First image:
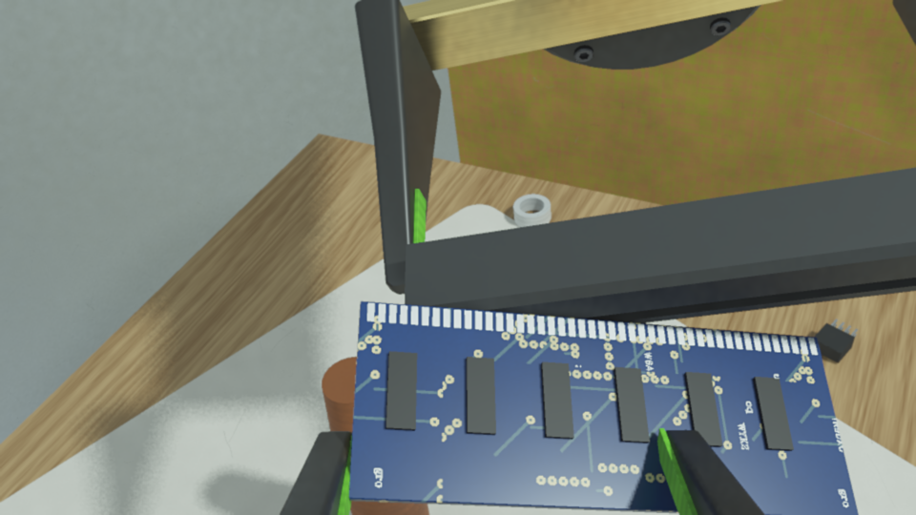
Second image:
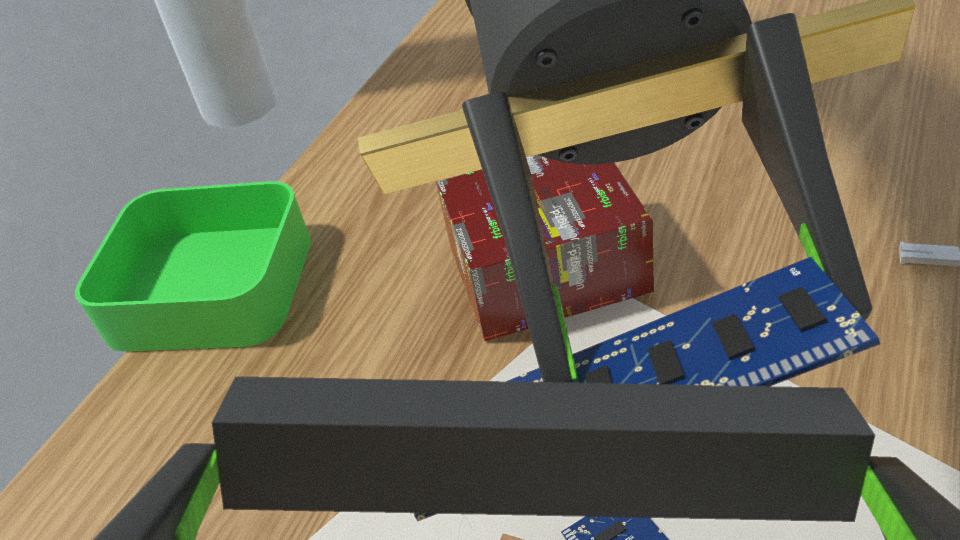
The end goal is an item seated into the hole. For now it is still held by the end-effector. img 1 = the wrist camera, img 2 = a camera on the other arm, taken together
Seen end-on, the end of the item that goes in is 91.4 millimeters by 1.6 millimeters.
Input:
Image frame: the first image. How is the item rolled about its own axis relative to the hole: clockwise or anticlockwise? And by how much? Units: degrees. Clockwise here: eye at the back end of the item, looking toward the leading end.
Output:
Clockwise, 26.8°
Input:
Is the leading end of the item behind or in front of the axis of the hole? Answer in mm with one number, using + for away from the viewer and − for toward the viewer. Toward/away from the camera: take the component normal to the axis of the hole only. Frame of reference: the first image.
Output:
0.7
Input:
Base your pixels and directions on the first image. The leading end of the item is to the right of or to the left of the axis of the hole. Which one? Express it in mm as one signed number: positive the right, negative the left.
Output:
-15.3
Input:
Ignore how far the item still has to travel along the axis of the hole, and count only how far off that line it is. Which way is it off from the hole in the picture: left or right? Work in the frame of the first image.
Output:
Left
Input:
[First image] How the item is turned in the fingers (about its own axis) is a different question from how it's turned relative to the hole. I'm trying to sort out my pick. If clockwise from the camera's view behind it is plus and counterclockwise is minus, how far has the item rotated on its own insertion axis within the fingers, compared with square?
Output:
10.6°
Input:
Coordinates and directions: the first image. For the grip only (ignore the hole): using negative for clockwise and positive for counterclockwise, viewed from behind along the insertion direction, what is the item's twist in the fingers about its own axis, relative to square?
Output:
-10.6°
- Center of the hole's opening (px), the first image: (679, 310)
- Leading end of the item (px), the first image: (598, 321)
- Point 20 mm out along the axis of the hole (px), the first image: (694, 412)
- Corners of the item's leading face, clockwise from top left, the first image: (373, 301), (806, 335), (802, 338), (372, 305)
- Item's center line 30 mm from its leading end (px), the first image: (613, 476)
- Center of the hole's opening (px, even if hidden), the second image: (552, 433)
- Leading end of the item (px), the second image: (635, 435)
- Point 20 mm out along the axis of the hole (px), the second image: (545, 376)
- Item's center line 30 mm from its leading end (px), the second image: (614, 353)
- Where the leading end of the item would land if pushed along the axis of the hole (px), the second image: (635, 435)
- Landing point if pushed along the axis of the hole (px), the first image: (597, 320)
